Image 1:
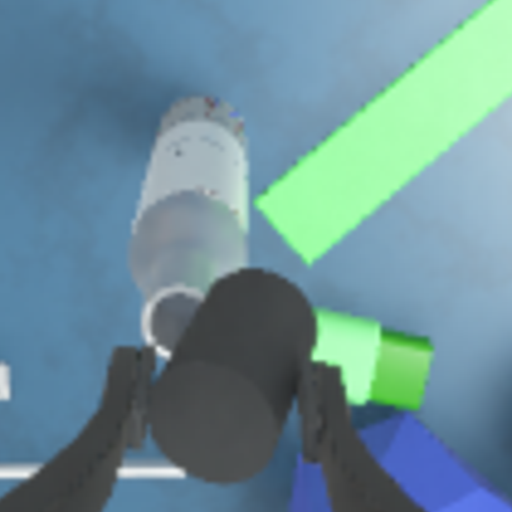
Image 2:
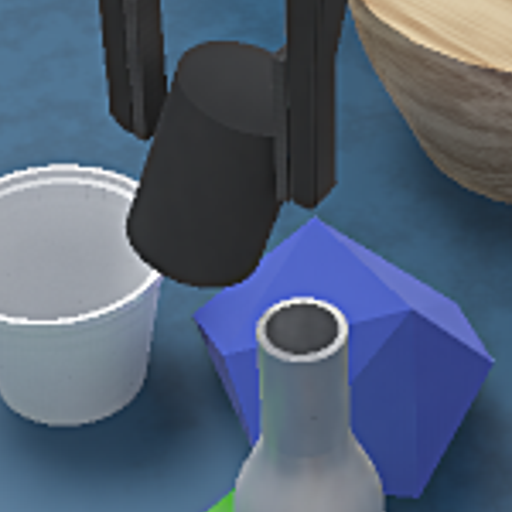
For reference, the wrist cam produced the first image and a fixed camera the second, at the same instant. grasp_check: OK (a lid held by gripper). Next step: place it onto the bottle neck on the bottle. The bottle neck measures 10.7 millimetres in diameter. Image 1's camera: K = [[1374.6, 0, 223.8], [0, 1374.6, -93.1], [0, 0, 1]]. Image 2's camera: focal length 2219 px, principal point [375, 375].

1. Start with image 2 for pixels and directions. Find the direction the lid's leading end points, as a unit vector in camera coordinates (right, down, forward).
[-0.32, 0.69, 0.65]

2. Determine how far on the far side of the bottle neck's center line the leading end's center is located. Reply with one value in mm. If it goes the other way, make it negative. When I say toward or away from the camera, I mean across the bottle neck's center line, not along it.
2

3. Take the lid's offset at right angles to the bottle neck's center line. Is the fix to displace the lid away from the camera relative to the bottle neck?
No

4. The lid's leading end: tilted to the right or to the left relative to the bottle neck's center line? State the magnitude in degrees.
19 degrees left

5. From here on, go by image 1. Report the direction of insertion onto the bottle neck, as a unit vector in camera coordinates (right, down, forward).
[0.01, -0.06, 1.00]

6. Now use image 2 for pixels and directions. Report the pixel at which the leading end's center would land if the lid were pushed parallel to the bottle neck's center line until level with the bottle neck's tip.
[199, 322]

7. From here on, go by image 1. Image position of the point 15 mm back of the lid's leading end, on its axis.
[228, 386]

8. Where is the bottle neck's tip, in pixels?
[179, 323]

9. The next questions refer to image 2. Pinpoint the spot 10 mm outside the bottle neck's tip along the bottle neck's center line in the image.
[299, 265]

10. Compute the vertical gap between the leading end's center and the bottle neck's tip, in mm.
13

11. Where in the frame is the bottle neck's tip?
[302, 328]

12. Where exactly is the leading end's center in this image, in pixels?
[192, 241]

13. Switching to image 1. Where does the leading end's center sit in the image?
[259, 322]

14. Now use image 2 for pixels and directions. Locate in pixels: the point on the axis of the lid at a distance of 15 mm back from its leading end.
[229, 141]

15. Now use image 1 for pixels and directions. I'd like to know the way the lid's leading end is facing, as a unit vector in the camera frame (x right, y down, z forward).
[0.28, -0.23, 0.93]

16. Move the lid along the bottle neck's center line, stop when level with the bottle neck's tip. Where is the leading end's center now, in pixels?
[258, 289]

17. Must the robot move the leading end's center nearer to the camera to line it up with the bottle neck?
no
